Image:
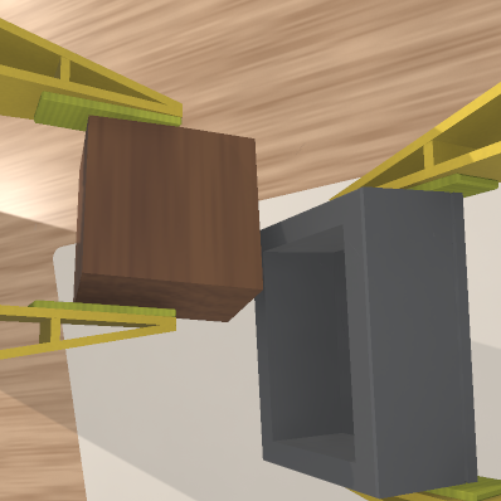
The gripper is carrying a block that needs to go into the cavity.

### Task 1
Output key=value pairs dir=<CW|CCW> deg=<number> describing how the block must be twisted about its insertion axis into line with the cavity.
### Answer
dir=CW deg=15
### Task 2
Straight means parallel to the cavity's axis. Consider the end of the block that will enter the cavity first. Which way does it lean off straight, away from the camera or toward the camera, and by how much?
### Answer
Toward the camera, 8°
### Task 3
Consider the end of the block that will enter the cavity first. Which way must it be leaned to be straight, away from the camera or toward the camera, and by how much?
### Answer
Away from the camera, 8°
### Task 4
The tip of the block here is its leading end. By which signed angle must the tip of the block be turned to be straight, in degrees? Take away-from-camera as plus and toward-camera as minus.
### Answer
+8°
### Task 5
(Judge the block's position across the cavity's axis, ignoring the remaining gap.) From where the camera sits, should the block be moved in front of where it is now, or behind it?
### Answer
in front
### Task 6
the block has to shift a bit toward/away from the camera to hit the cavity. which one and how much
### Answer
toward, 21 mm
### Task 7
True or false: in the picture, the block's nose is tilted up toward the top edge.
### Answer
False
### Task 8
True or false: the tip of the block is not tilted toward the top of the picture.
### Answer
True
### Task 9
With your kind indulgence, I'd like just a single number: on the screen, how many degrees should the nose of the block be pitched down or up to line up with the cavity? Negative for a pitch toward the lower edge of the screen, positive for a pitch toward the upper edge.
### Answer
+6°
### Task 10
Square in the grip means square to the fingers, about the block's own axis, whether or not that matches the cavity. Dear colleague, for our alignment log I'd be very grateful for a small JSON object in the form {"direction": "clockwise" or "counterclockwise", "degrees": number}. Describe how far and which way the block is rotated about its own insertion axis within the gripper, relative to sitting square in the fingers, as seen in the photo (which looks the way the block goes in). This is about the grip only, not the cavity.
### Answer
{"direction": "counterclockwise", "degrees": 15}
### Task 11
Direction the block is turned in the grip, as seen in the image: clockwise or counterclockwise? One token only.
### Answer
counterclockwise
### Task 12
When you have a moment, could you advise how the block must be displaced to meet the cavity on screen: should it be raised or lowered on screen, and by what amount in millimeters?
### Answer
Lowered, 25 mm
